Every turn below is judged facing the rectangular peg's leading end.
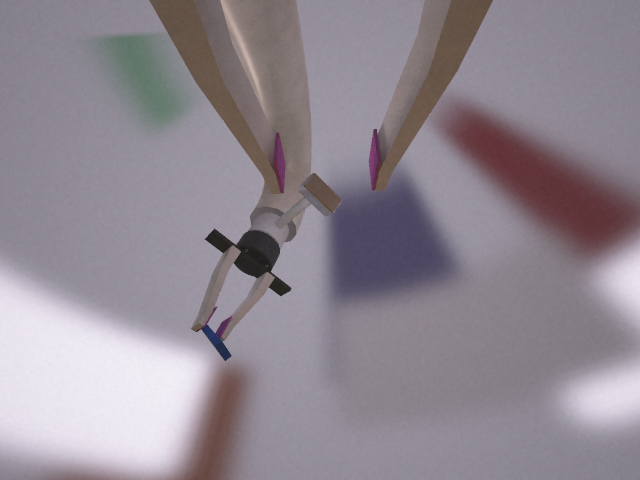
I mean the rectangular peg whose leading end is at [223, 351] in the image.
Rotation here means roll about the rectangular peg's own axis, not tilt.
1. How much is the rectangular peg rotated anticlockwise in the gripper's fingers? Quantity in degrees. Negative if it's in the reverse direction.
-21
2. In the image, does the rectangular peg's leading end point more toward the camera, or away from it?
toward
